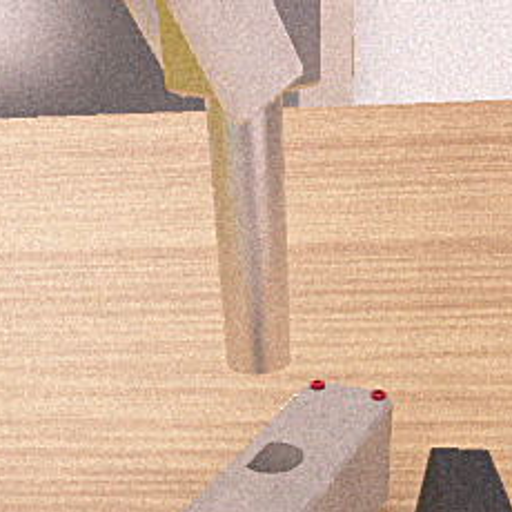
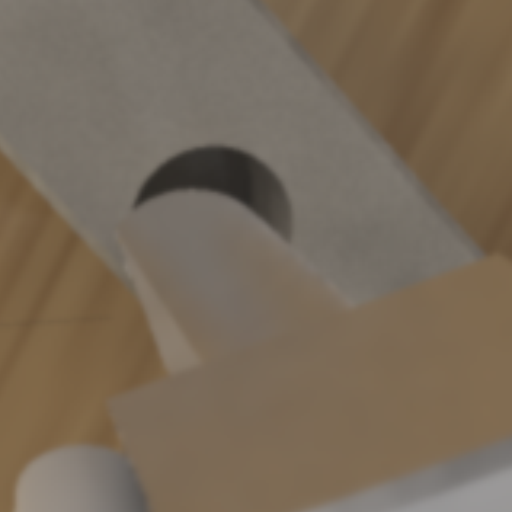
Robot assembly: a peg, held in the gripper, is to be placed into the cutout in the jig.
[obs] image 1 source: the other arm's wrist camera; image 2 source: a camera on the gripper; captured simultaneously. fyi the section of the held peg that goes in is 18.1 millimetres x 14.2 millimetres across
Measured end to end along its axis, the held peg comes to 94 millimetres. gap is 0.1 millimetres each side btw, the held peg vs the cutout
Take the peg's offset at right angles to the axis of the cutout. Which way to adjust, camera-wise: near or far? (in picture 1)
Near.
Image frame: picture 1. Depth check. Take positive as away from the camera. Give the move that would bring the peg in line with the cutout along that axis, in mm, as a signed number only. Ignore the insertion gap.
-6
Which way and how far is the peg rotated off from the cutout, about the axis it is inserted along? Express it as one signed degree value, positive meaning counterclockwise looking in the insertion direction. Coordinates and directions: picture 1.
-21.5°
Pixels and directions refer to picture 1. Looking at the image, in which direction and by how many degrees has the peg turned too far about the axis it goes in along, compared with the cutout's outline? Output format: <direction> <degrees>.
clockwise 21.5
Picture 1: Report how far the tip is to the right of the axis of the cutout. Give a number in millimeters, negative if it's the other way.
-3
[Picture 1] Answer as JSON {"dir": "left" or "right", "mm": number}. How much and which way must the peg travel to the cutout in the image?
{"dir": "right", "mm": 3}
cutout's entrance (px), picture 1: [273, 457]
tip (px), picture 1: [258, 360]
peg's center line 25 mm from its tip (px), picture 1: [253, 268]
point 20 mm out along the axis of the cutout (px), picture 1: [269, 393]
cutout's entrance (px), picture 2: [211, 226]
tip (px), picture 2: [189, 280]
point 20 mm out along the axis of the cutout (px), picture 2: [246, 263]
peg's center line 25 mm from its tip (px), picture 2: [238, 345]
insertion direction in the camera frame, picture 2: [-0.01, -0.19, 0.98]
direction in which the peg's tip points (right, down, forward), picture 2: [-0.01, -0.19, 0.98]
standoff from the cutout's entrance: 27 mm
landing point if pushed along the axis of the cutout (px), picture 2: [149, 228]
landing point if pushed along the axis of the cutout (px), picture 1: [264, 447]
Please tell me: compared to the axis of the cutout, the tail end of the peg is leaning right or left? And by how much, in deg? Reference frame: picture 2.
0.0°
